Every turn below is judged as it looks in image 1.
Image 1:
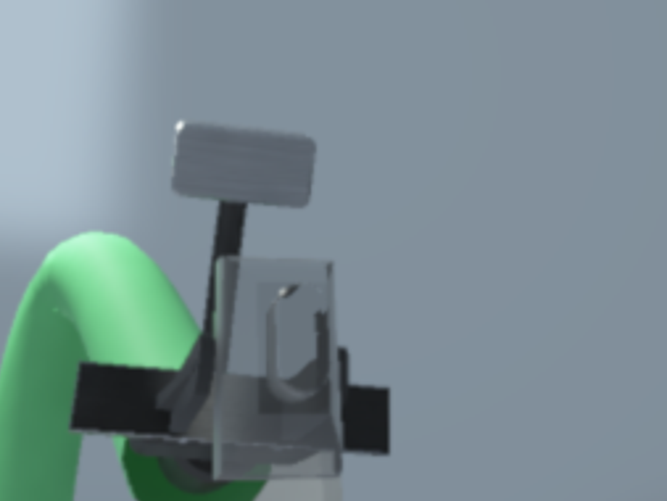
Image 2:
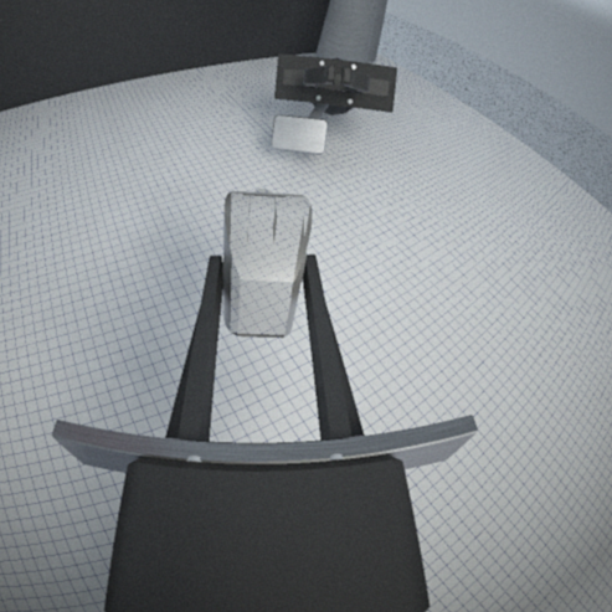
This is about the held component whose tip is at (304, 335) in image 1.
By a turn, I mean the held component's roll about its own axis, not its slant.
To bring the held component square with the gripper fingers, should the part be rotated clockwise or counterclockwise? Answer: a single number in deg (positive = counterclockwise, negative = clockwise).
-5
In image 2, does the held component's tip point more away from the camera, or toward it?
away
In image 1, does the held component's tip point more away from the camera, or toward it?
toward
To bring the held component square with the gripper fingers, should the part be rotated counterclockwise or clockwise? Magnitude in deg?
clockwise, 5°
